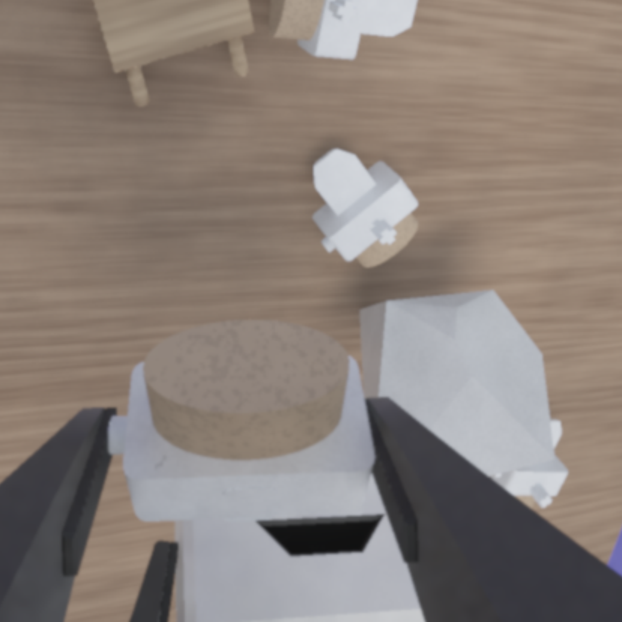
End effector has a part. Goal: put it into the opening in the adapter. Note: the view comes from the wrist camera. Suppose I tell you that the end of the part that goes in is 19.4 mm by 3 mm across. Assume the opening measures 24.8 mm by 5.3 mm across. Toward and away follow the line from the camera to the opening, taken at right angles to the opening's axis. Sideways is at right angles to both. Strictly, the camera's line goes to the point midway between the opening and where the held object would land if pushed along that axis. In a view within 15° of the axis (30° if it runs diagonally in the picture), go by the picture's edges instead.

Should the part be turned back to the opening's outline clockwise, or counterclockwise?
counterclockwise

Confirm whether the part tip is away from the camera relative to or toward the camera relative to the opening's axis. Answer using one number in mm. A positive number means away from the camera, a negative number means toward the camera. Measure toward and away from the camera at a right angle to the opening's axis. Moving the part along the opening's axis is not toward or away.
-10.6

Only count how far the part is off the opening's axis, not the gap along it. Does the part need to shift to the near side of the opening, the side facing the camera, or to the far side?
far

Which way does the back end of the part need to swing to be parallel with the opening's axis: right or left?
right

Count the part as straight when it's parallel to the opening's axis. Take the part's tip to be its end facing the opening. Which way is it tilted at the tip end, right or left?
right

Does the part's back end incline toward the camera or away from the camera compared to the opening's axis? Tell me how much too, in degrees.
5° toward

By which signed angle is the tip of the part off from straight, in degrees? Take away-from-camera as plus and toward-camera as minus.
+5°

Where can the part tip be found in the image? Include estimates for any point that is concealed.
(248, 515)

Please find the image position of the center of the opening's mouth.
(323, 535)

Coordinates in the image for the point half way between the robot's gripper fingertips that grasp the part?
(236, 417)

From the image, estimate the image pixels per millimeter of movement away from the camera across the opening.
5.1

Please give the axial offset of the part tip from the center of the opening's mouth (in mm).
16.6

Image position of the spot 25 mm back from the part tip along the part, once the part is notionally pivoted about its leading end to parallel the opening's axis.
(265, 447)

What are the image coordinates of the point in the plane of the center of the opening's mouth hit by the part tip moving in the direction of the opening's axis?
(238, 552)
